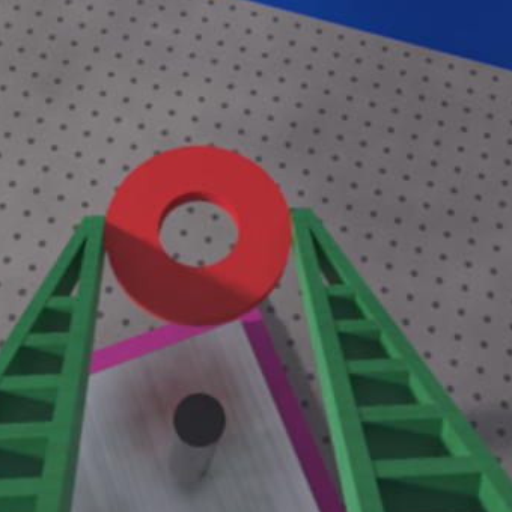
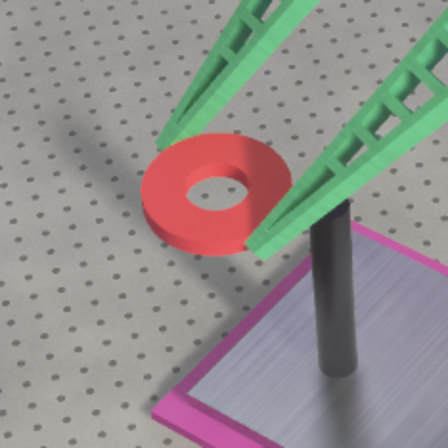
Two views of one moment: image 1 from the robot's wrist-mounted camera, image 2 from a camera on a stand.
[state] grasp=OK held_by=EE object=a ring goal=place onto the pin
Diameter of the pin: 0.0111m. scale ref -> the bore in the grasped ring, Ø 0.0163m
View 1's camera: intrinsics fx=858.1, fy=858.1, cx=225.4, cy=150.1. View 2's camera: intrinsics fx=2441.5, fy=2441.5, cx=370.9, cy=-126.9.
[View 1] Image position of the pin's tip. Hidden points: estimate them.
(199, 419)
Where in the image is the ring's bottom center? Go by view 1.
(198, 237)
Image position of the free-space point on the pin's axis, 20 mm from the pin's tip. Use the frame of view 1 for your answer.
(204, 400)
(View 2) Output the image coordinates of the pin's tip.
(328, 204)
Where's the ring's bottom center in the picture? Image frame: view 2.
(217, 200)
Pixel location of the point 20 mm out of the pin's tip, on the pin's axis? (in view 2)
(325, 148)
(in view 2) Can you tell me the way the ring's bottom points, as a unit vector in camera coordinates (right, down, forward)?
[0.00, 0.78, 0.63]
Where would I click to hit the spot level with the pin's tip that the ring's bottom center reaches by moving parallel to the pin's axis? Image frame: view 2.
(223, 258)
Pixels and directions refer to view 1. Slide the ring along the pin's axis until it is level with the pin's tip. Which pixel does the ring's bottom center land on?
(194, 271)
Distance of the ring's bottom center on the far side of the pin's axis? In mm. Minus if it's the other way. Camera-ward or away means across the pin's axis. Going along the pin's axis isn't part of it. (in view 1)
32.1
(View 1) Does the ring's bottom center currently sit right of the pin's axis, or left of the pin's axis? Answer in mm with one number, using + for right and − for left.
-6.4
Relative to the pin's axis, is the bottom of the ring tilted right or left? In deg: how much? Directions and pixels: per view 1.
right, 3°
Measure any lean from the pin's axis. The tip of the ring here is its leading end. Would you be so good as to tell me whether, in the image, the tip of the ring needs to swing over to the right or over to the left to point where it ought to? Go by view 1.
It needs to swing 3° over to the left.
